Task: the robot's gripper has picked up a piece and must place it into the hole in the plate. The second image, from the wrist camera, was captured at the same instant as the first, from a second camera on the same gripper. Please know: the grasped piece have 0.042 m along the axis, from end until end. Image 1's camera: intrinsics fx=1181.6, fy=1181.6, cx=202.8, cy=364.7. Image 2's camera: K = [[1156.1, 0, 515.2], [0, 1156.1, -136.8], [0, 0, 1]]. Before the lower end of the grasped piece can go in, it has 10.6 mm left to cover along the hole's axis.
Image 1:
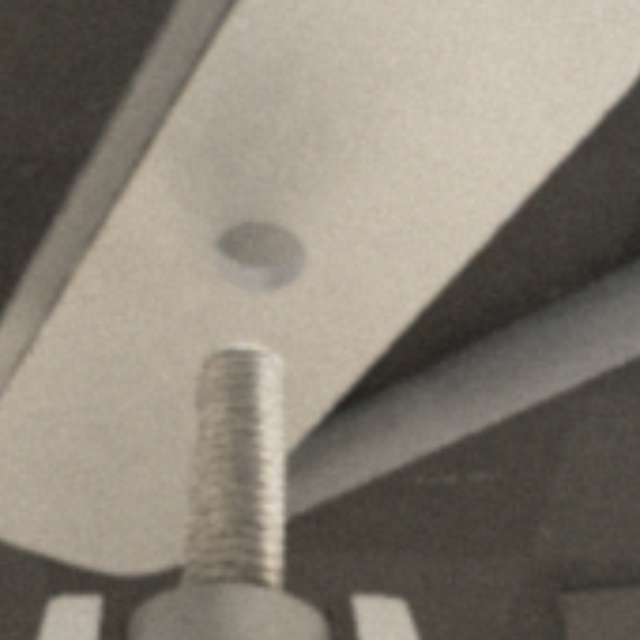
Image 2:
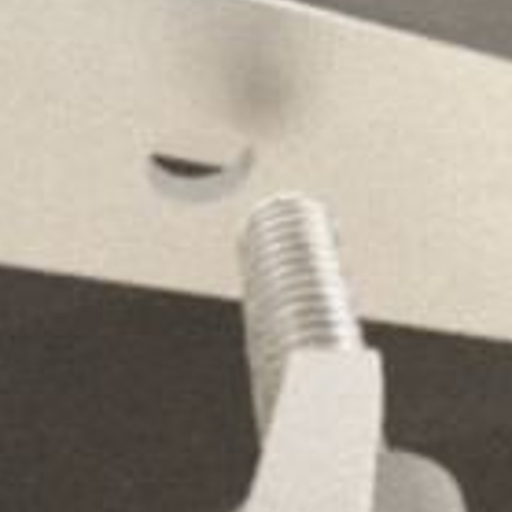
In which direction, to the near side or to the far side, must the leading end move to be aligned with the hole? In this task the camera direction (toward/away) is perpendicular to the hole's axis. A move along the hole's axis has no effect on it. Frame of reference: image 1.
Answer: Near side
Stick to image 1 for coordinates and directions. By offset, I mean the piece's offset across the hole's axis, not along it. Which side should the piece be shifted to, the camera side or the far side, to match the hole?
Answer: The camera side, 7.5 mm.
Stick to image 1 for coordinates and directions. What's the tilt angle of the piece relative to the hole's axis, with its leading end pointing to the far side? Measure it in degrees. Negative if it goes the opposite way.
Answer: 0
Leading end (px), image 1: [242, 370]
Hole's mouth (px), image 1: [258, 257]
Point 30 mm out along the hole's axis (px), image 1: [250, 464]
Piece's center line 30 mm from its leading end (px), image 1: [231, 600]
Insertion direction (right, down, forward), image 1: [0.06, -0.73, 0.68]
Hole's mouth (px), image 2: [201, 163]
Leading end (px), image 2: [285, 228]
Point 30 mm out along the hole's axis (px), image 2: [221, 393]
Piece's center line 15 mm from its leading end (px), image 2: [305, 344]
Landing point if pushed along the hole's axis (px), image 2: [274, 160]
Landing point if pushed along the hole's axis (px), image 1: [245, 304]
